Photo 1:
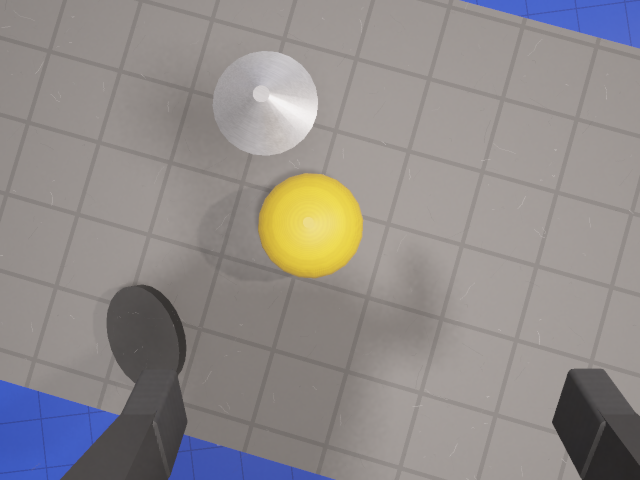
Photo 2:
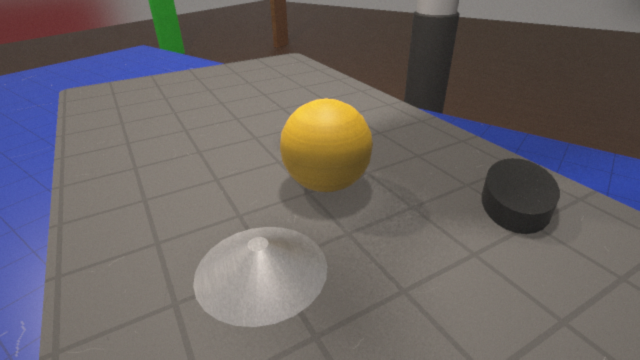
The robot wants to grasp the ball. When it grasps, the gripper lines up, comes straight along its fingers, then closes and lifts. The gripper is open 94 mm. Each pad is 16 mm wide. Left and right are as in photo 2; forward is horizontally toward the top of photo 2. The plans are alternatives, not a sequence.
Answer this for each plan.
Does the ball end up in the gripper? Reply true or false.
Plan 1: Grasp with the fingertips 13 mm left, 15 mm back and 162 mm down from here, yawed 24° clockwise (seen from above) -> false
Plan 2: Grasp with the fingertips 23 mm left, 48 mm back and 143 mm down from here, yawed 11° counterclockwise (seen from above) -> true
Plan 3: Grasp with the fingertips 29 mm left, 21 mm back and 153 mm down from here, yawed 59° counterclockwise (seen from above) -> false
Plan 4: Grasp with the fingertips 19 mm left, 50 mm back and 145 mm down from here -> true
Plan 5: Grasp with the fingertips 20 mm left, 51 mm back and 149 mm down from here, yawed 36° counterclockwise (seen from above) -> true
